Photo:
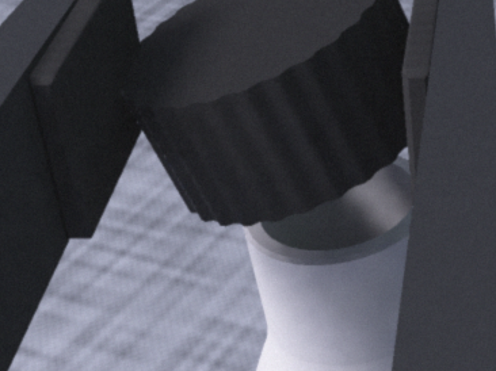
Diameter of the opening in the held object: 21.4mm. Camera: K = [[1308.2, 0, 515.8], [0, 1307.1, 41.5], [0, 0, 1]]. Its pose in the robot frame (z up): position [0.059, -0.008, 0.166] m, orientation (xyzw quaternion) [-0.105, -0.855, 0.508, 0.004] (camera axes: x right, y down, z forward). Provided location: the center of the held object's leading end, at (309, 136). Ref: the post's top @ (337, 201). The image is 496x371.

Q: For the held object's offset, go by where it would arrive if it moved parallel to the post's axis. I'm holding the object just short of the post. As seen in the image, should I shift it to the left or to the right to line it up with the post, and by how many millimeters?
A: To the right, 1.4 mm

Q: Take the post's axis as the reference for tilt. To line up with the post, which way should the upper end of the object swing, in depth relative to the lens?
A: Toward the lens

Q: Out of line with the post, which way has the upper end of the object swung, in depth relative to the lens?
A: Away from the lens

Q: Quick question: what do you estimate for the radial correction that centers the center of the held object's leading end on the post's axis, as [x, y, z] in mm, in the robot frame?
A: [-1.1, -5.3, 0.0]

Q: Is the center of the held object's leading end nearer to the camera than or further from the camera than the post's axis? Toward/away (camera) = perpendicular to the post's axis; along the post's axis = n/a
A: nearer

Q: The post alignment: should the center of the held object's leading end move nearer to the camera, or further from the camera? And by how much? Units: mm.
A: further, 5.2 mm

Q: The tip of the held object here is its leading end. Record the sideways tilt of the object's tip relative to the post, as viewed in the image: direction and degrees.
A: Right, 13°

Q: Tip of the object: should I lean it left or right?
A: Left.

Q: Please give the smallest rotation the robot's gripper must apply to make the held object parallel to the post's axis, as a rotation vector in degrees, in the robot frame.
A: [-3, -14, 0]

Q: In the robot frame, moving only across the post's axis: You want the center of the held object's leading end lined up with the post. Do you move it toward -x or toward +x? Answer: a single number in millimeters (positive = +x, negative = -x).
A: -1.1

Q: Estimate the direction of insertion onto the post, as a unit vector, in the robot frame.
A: [0.00, 0.00, -1.00]

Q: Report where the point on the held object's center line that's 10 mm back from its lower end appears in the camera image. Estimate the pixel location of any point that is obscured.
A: (264, 48)

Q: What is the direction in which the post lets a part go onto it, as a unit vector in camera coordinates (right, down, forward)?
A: [0.10, 0.87, 0.48]

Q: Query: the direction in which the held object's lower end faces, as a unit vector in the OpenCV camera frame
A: [0.33, 0.82, 0.46]

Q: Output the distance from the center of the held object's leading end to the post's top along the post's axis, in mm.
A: 11.5 mm

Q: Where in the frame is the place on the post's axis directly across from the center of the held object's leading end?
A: (318, 105)

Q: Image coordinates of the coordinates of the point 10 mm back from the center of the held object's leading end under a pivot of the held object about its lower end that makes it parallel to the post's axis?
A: (290, 43)

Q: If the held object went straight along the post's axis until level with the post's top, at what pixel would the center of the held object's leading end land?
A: (330, 233)
